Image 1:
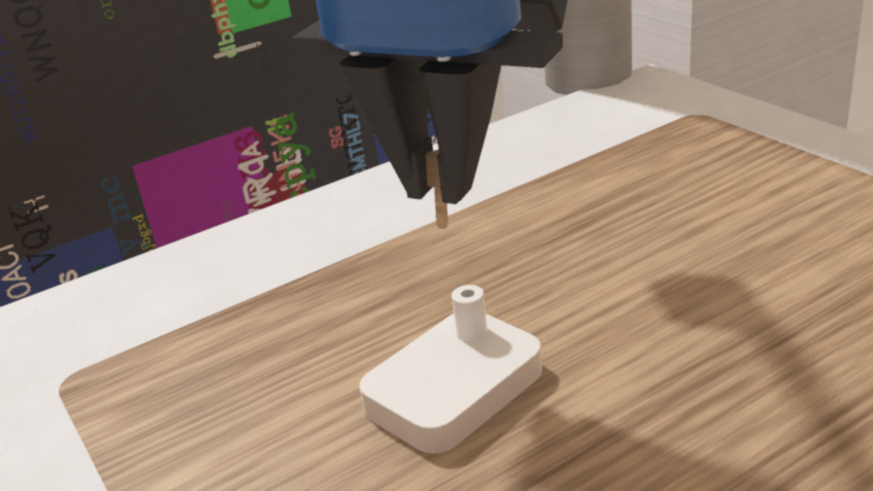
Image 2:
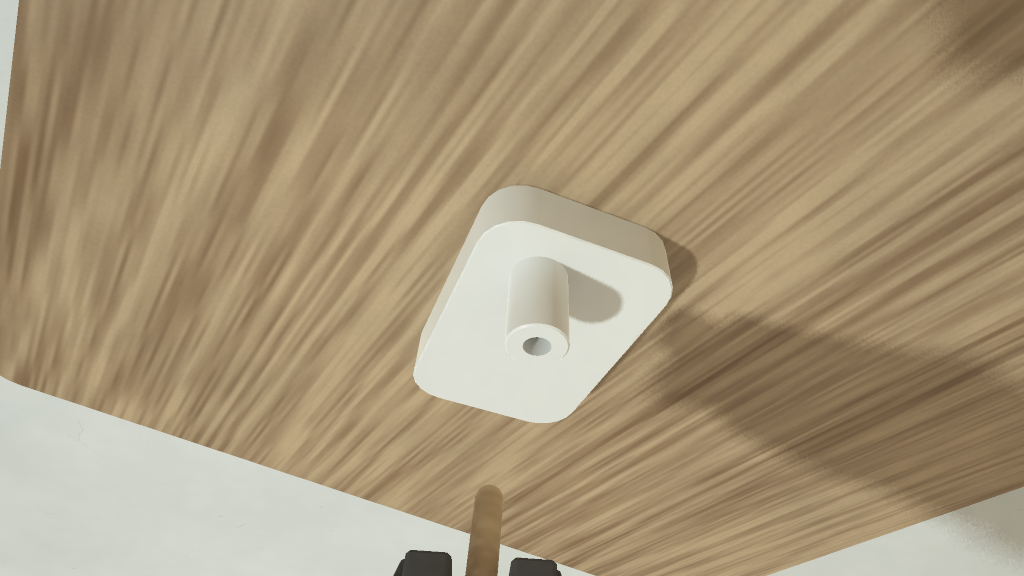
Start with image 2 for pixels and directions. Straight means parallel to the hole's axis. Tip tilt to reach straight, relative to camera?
9° toward the camera.
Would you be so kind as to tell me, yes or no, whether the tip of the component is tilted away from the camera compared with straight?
Yes
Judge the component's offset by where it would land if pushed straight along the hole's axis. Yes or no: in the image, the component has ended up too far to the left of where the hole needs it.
Yes
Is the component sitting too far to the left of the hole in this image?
Yes
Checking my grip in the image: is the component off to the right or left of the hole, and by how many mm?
Left, 7.4 mm
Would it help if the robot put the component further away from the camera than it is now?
No
